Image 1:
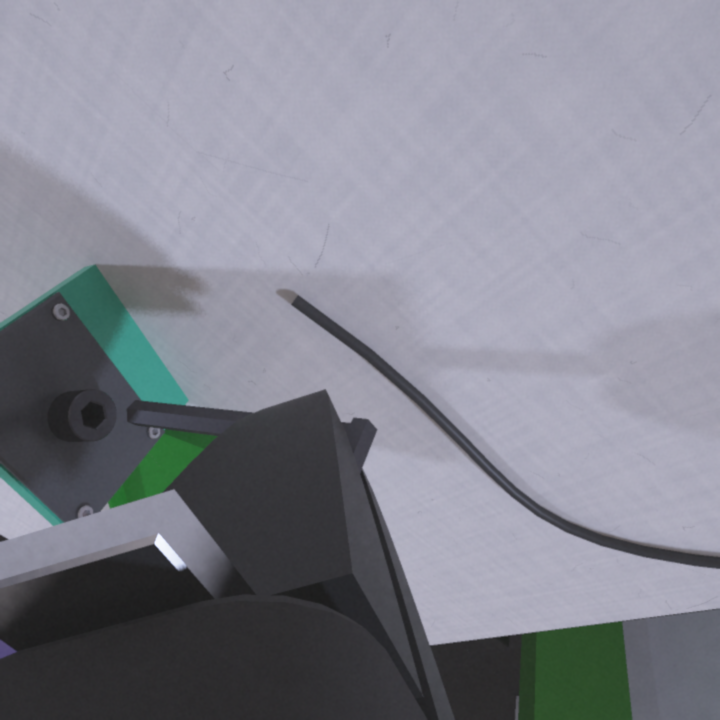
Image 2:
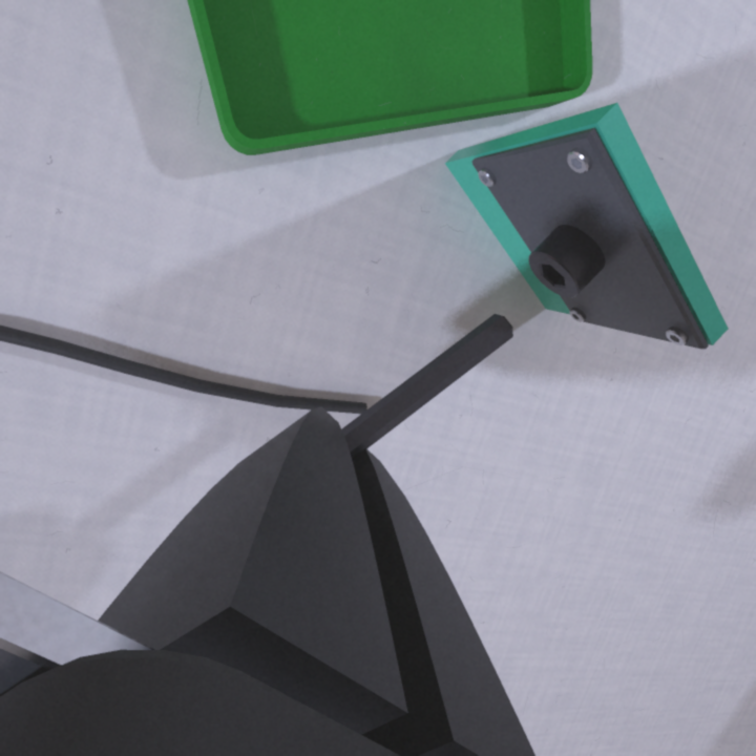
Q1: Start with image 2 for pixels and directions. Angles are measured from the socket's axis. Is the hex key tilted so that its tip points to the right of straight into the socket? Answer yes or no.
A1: yes

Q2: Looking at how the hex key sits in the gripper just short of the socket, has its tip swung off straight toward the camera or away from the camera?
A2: Its tip has swung 6° away from the camera.
